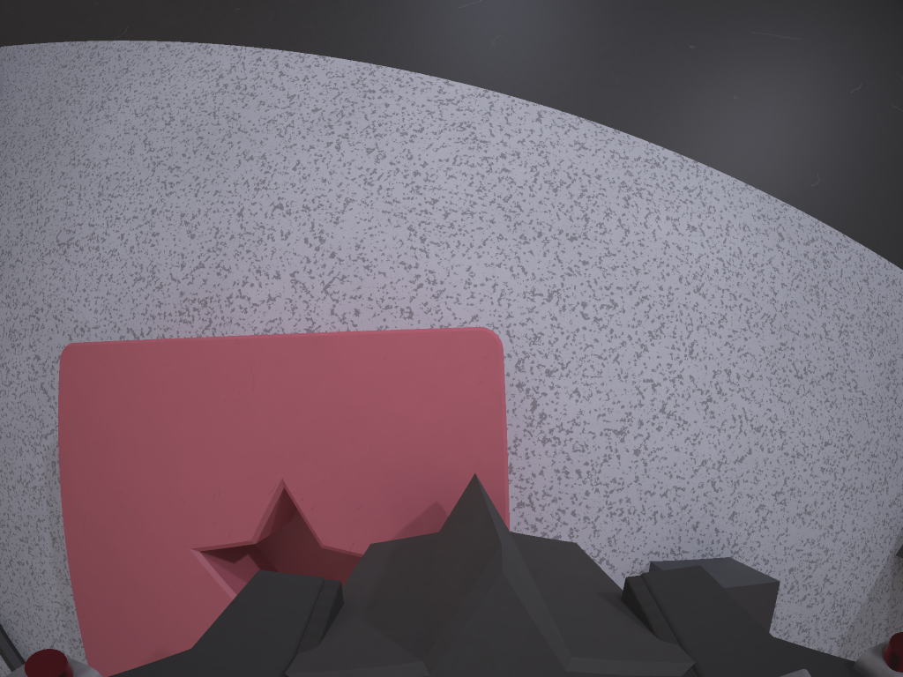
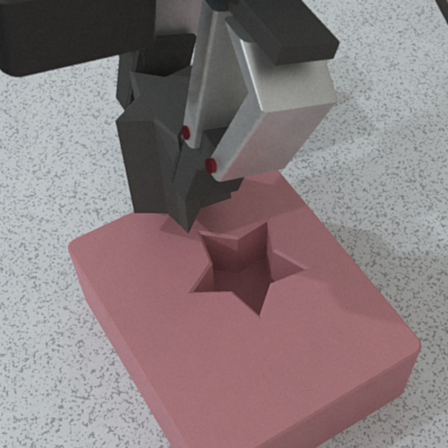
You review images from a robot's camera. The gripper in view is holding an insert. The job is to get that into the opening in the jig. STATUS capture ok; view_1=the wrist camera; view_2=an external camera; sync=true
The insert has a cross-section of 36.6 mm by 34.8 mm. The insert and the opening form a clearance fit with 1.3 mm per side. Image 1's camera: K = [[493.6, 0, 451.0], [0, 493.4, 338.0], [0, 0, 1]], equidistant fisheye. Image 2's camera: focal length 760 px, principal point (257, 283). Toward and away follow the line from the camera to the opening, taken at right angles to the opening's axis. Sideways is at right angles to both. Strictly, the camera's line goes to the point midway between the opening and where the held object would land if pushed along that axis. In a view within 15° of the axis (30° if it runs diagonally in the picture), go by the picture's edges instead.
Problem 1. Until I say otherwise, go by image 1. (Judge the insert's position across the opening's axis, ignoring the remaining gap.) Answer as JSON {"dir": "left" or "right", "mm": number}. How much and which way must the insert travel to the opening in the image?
{"dir": "left", "mm": 30.2}
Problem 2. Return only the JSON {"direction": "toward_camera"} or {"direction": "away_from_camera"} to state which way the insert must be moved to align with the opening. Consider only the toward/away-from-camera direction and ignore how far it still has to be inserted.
{"direction": "away_from_camera"}
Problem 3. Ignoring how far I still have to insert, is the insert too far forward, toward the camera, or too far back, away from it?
It's too far forward.
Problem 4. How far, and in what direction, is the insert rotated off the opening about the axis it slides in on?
2 degrees clockwise
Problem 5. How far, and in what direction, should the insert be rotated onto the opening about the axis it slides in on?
2 degrees counterclockwise
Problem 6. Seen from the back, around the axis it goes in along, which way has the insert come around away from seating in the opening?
Clockwise
